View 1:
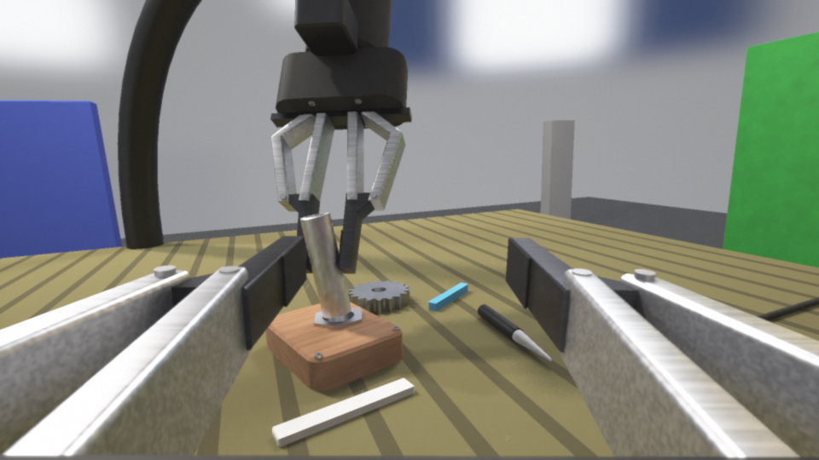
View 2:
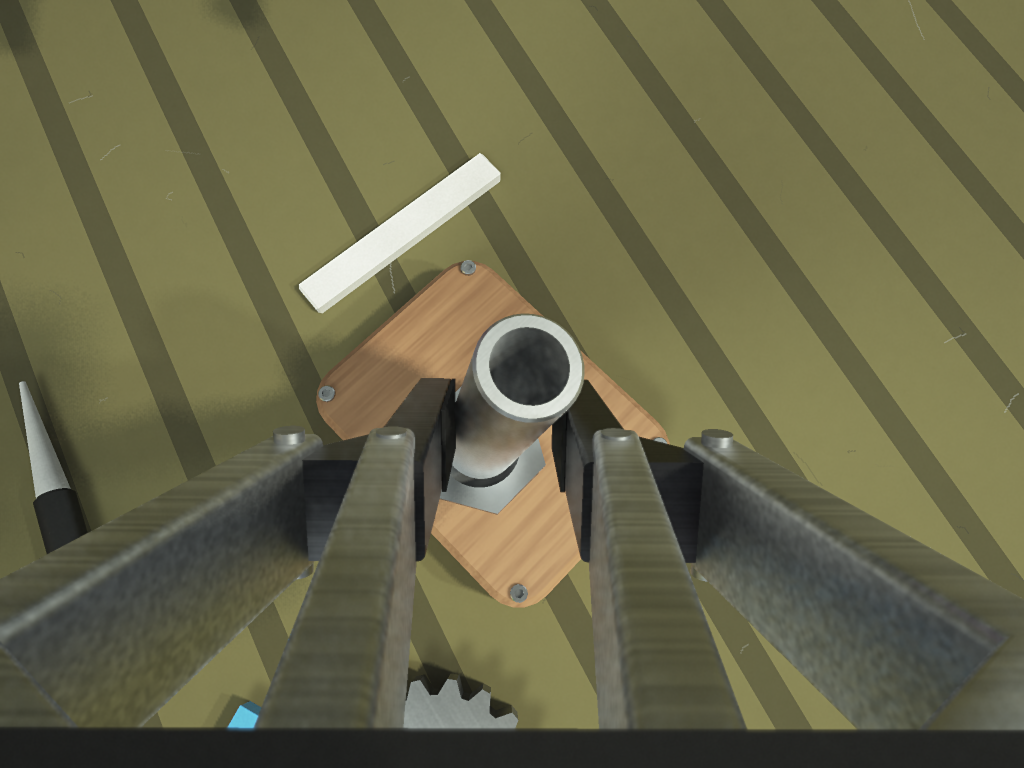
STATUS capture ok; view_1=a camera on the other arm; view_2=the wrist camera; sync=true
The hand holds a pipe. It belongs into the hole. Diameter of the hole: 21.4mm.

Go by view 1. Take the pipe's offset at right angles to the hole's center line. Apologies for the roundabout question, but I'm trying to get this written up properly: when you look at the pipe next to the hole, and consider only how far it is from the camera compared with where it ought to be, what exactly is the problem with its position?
It's too close to the camera
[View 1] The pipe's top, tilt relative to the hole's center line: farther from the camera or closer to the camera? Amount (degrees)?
3° farther
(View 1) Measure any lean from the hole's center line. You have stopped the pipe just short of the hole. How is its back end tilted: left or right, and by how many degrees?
Left, 8°
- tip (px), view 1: (337, 312)
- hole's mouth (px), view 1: (338, 315)
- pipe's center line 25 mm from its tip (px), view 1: (329, 277)
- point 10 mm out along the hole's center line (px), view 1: (337, 301)
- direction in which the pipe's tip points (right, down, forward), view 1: [0.18, 0.97, 0.18]
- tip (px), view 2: (480, 441)
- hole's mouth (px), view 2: (480, 447)
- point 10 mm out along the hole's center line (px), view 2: (478, 439)
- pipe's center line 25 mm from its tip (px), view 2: (494, 420)
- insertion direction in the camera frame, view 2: [-0.02, 0.28, 0.96]
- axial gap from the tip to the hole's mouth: 3 mm
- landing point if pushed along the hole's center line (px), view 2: (481, 443)
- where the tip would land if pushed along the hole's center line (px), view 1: (337, 316)
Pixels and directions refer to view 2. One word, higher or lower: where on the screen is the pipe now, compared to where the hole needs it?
higher
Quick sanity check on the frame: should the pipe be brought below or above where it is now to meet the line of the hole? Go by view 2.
Below
